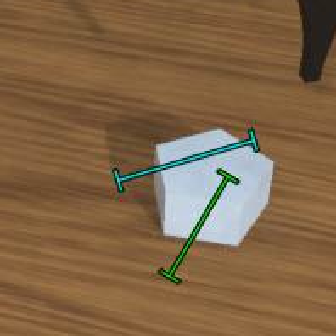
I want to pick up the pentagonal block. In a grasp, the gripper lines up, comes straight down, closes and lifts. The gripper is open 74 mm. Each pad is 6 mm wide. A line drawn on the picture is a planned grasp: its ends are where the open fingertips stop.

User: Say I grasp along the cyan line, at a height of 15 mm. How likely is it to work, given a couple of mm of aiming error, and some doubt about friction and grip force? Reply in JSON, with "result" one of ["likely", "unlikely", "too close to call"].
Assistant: {"result": "likely"}
